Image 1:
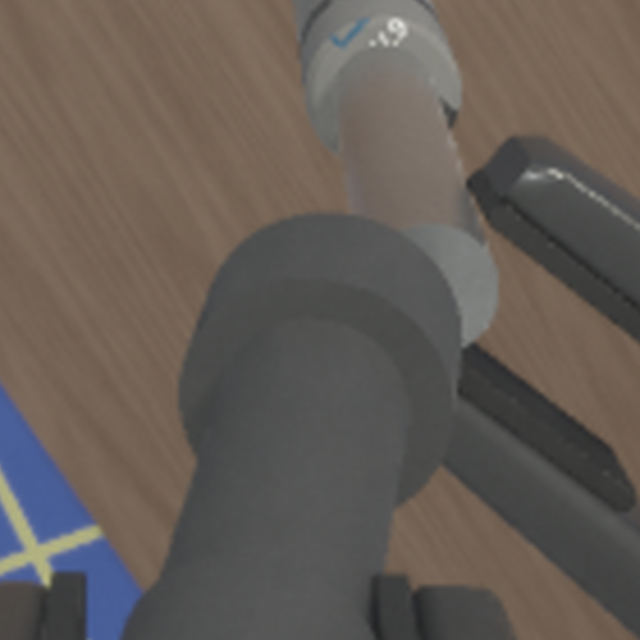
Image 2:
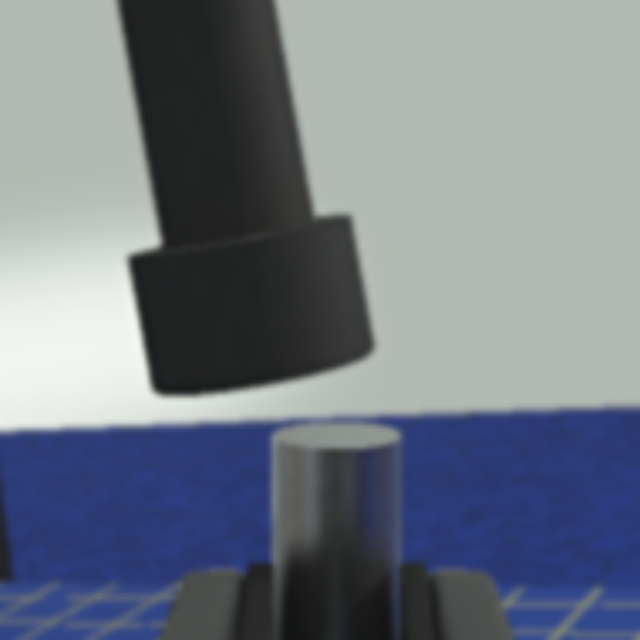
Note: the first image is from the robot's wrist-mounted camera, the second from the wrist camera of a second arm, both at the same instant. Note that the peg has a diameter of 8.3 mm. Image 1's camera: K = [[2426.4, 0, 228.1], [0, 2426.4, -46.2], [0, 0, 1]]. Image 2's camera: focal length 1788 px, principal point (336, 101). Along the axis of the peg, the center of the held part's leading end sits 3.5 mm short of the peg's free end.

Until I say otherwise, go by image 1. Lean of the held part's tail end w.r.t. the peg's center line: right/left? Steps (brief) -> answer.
Leading end at (332, 330)
30 mm back along its center line: (265, 610)
If it were straight, that would be at (357, 545)
The difference has a component of 103.2 px left
At about 21.17 px/mm, that's 103.2 / 21.17 = 4.9 mm
Its tail end leans asin(4.9 / 30) = 9° that way, so its leading end points right
Answer: Left
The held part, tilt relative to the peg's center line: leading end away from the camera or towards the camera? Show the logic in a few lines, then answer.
Leading end at (332, 330)
30 mm back along its center line: (265, 610)
If it were straight, that would be at (357, 545)
The difference has a component of 53.8 px away from the camera
At about 19.85 px/mm, that's 53.8 / 19.85 = 2.7 mm
Its tail end leans asin(2.7 / 30) = 5° that way, so its leading end points towards the camera
Answer: Towards
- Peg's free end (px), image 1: (430, 290)
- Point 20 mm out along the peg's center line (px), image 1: (460, 412)
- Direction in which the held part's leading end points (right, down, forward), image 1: [0.15, -0.30, 0.94]
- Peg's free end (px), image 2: (337, 435)
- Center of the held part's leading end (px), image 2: (264, 371)
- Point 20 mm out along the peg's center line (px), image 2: (337, 128)
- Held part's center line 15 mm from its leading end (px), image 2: (223, 152)
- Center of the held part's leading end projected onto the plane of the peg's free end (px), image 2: (264, 423)
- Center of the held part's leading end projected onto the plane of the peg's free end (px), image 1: (330, 310)
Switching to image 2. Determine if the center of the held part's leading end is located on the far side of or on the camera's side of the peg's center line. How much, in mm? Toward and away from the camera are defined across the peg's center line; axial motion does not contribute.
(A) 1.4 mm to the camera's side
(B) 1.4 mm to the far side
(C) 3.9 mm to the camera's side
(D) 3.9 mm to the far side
D
